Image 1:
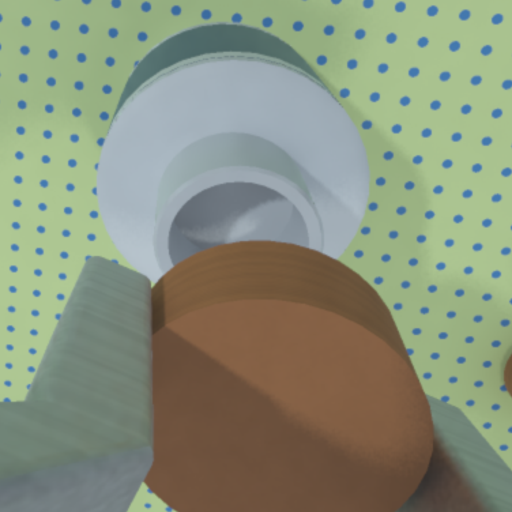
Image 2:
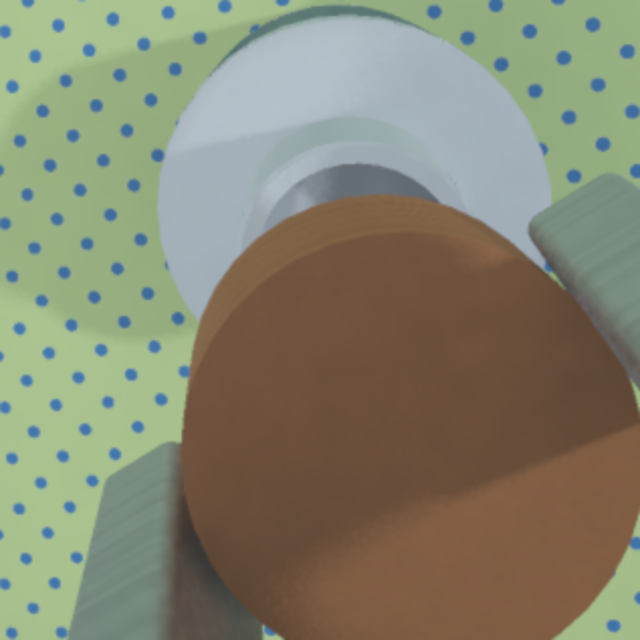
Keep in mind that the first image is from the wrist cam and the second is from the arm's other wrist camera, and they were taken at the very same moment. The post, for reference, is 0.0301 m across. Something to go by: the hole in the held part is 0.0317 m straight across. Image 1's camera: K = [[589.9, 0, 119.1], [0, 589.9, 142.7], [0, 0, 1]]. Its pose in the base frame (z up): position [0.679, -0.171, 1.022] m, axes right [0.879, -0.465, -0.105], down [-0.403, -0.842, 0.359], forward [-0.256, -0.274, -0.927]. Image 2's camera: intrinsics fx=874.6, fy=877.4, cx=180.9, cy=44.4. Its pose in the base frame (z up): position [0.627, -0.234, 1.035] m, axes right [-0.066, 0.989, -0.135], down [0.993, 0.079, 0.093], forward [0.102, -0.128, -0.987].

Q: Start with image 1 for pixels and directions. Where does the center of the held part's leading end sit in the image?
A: [261, 355]

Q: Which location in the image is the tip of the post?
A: [237, 244]

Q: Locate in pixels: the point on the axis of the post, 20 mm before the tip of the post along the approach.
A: [248, 315]

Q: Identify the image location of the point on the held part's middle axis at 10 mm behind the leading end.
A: [265, 412]

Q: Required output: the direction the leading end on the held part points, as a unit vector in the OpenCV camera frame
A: [0.18, -0.32, 0.93]

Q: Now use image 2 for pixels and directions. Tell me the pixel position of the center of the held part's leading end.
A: [381, 383]

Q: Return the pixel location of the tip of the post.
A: [358, 262]

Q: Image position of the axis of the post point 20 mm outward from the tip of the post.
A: [371, 331]

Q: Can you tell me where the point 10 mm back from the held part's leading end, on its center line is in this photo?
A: [401, 439]

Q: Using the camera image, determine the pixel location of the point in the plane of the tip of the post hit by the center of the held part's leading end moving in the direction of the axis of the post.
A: [359, 270]

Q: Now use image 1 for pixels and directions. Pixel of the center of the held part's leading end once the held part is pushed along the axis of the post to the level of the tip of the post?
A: [242, 241]

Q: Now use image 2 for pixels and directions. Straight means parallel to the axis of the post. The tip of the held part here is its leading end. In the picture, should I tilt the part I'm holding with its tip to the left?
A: No

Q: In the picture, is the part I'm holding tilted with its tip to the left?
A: Yes

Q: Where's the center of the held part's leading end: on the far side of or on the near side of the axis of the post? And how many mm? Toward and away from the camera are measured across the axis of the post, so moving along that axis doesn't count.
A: 1 mm to the far side

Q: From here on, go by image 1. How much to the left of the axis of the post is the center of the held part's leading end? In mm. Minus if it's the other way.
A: -1

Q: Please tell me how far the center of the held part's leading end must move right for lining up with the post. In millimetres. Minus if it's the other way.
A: -1
